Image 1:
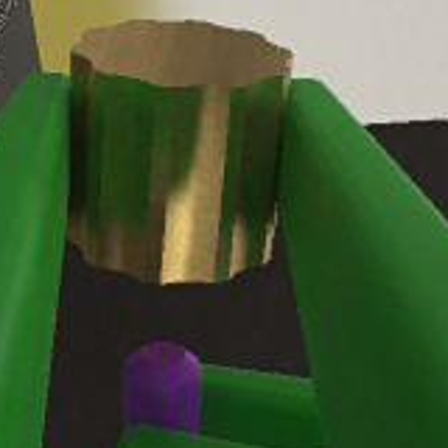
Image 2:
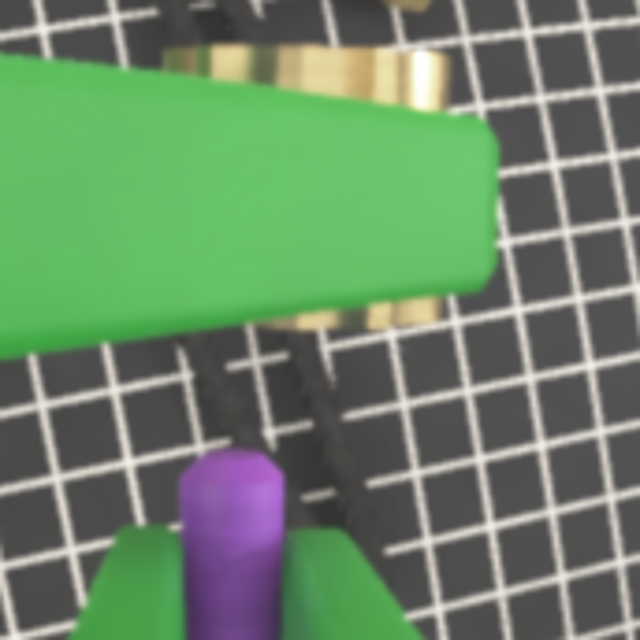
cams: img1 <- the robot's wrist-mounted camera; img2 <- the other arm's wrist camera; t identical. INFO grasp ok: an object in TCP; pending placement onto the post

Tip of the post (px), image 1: [163, 353]
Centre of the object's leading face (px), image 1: [169, 233]
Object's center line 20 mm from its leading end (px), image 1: [182, 65]
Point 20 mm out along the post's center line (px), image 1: [166, 192]
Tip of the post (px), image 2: [232, 454]
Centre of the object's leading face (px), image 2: [303, 310]
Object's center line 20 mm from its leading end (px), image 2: [307, 72]
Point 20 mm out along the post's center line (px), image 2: [232, 216]
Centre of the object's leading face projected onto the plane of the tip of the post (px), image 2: [302, 451]
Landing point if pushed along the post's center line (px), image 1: [167, 325]
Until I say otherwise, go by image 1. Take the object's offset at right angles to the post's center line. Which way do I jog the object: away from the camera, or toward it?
toward
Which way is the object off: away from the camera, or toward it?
away
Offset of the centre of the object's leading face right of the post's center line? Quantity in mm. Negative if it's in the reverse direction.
0.5
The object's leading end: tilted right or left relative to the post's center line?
Left
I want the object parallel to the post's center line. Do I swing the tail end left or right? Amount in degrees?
Left, 3°
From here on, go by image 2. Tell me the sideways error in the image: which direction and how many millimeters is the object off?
Right, 5.9 mm
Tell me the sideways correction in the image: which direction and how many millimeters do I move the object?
Left, 5.9 mm
